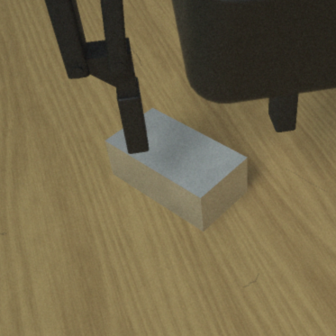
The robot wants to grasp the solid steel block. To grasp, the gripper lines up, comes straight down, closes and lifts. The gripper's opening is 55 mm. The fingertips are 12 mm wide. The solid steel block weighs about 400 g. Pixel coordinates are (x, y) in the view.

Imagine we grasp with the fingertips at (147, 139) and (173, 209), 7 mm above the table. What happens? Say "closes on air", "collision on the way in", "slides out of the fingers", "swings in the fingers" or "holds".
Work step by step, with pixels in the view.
Way in: a finger hits the solid steel block at (186, 183).
Answer: collision on the way in
